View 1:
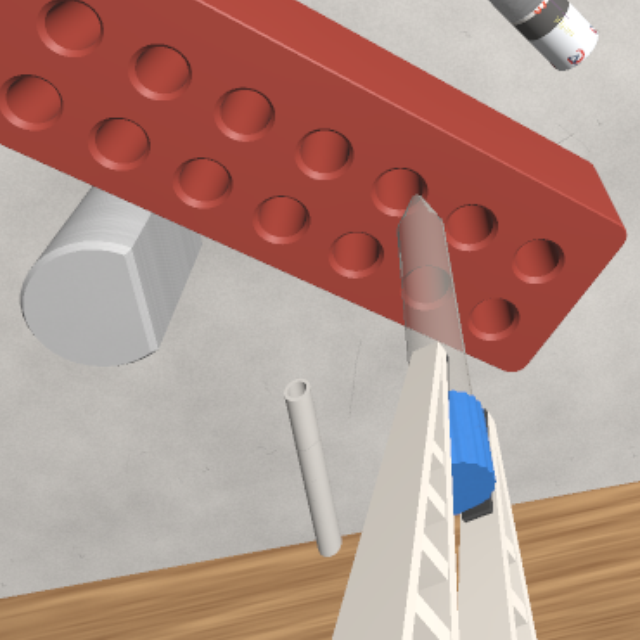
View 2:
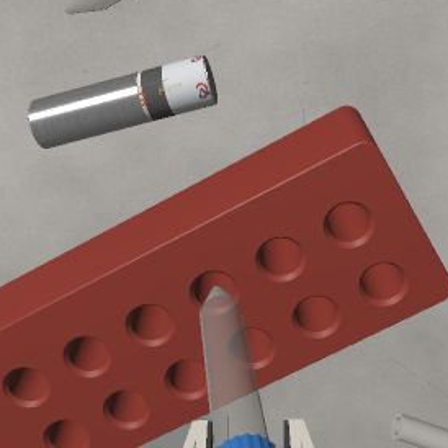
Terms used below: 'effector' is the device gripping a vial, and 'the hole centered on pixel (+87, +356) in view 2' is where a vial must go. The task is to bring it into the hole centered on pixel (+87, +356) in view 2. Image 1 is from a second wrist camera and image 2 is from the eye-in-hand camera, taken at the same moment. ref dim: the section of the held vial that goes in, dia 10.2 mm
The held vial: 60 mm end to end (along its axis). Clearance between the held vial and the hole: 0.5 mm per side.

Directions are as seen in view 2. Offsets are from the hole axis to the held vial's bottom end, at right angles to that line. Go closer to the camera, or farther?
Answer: Farther.

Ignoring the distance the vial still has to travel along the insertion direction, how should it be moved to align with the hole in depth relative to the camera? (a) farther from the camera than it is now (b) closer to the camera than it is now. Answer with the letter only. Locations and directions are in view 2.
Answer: a

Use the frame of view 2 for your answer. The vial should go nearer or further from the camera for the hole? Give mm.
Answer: Further, 31 mm.

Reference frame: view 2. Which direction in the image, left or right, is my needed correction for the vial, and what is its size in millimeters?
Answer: Left, 30 mm

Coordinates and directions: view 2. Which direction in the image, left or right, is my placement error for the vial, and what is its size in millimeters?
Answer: Right, 30 mm

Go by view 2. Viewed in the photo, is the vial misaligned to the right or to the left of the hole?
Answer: Right

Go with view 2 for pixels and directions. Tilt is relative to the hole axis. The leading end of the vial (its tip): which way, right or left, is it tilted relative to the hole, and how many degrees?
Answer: Left, 8°
